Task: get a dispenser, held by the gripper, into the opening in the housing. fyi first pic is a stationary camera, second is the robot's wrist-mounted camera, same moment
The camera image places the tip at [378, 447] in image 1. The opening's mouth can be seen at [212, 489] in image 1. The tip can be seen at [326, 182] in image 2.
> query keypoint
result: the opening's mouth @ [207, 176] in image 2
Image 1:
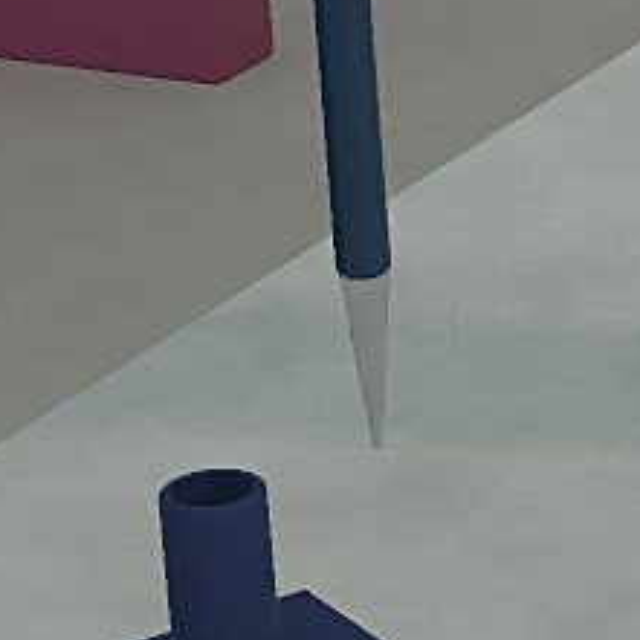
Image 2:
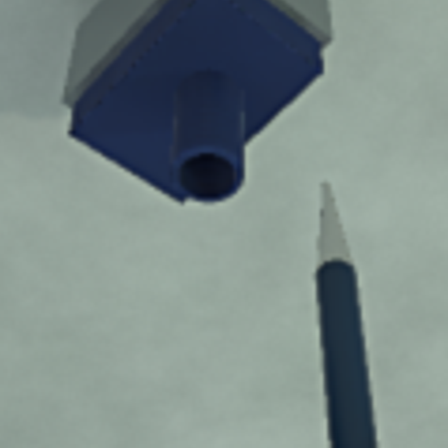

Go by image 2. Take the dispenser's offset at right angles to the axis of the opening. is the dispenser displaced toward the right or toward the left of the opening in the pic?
toward the right
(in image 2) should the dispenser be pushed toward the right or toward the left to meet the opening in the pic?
toward the left
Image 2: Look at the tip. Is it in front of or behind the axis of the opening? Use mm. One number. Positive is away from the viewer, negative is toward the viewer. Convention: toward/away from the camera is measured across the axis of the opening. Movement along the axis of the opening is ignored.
-2.7
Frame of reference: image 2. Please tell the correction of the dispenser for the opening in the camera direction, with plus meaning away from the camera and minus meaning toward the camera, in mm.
+2.7 mm
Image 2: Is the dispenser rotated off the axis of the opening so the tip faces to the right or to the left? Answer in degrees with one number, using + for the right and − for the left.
0.0
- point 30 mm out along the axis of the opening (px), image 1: [194, 301]
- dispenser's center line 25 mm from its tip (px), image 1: [365, 289]
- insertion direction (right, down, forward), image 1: [0.04, 0.95, 0.30]
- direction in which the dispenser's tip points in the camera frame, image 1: [0.04, 0.95, 0.30]
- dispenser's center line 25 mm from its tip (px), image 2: [334, 261]
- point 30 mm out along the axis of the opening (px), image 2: [205, 270]
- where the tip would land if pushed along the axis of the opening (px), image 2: [324, 163]
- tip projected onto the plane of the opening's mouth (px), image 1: [381, 490]
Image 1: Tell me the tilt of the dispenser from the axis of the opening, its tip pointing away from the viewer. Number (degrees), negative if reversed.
0.0
